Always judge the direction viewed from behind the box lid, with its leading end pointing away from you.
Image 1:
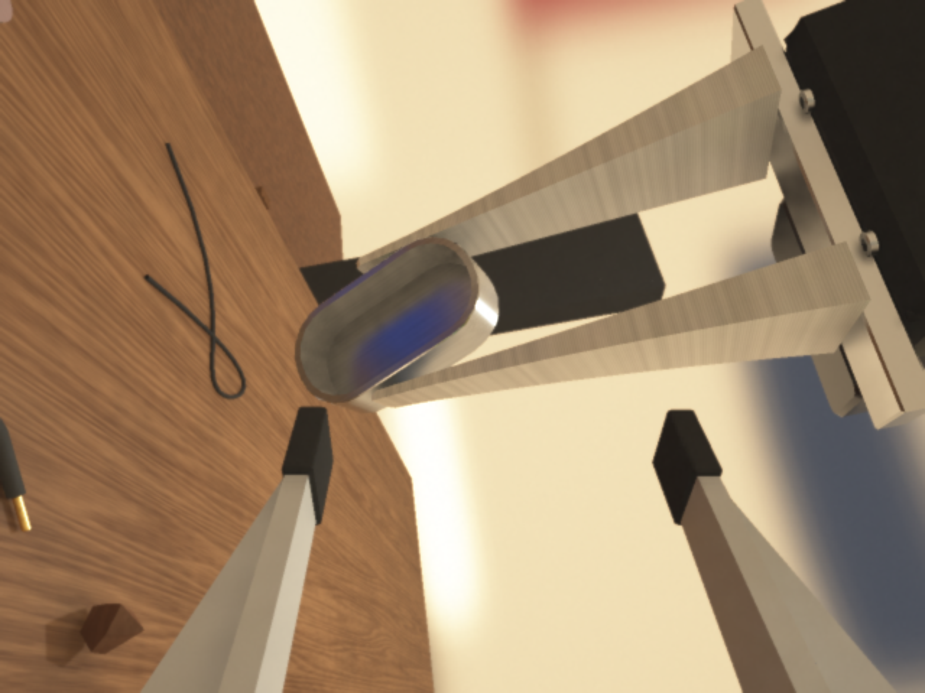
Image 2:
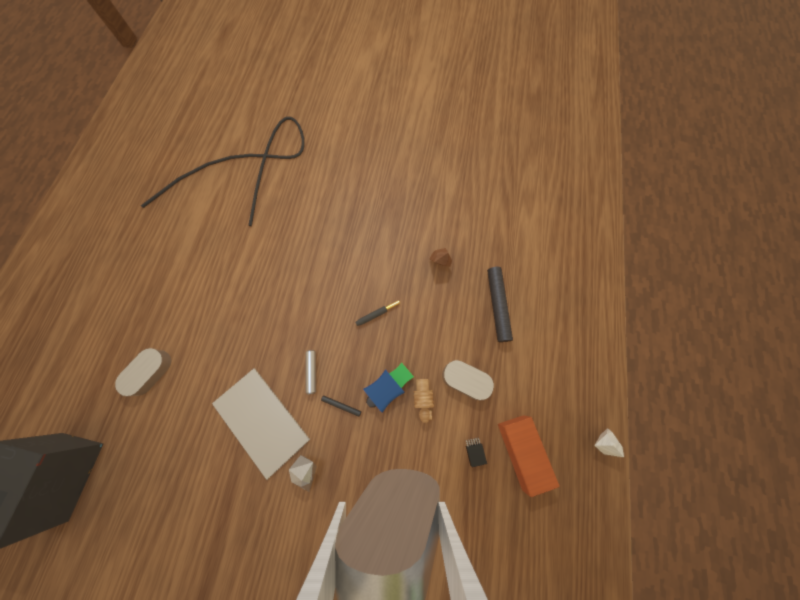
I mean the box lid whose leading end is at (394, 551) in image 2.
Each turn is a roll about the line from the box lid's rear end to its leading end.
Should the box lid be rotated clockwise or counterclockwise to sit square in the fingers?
Counterclockwise
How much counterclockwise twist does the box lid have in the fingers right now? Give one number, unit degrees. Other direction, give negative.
-18
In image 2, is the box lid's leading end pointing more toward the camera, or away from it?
Away
